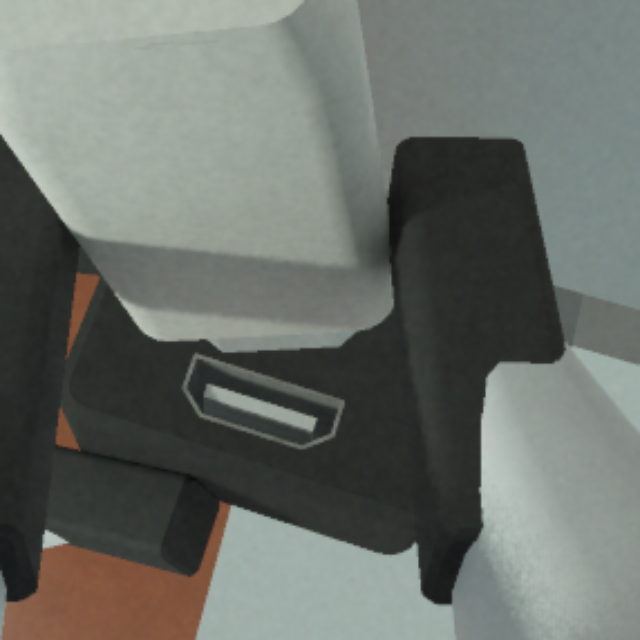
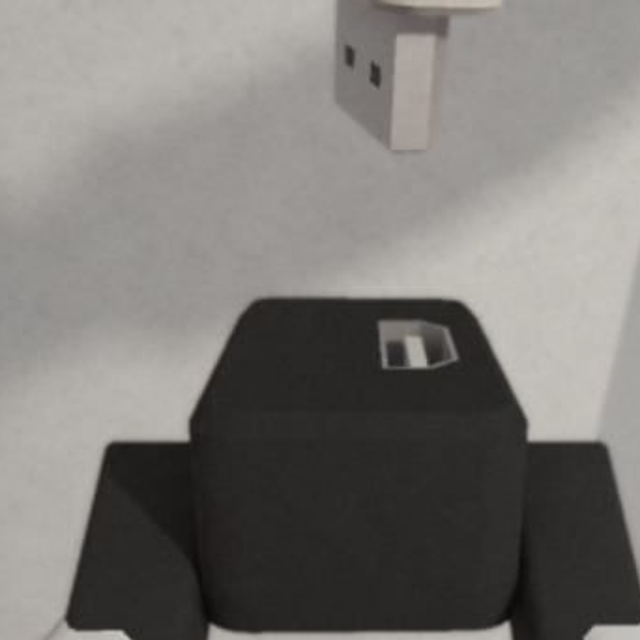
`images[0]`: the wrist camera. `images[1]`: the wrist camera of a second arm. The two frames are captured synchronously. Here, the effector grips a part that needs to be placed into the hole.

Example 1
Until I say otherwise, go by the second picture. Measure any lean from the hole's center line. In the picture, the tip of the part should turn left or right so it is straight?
right

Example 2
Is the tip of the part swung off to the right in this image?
No.

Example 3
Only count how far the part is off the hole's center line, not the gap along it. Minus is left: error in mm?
-2.4 mm

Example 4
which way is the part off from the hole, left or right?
left

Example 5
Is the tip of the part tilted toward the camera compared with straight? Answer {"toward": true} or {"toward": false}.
{"toward": false}
